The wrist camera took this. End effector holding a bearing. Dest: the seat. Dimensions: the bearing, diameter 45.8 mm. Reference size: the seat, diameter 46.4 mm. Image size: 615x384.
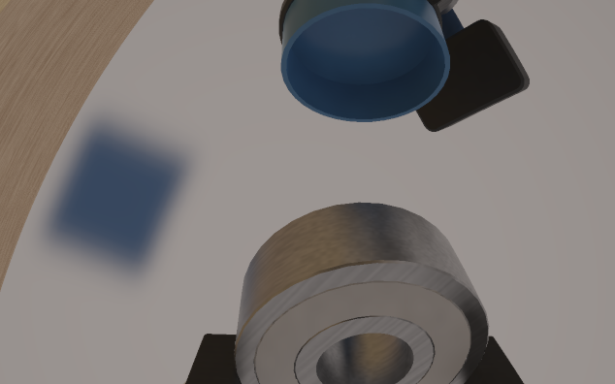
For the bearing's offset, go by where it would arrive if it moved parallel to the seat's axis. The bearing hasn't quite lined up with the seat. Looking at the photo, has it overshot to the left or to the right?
It has overshot to the left.
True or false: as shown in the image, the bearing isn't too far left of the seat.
False
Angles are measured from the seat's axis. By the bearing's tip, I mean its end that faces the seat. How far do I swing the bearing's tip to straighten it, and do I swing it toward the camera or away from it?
34°, toward the camera
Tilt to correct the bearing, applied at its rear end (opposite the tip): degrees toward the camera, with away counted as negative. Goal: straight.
-34°
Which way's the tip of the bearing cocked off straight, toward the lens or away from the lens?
Away
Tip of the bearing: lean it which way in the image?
Right
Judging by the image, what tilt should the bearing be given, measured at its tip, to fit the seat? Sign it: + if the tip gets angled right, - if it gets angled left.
8°
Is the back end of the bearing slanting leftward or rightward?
It slants rightward.
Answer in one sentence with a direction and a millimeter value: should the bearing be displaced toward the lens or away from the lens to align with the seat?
It should be displaced 4.5 mm away from the lens.
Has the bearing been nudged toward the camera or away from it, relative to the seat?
Toward it
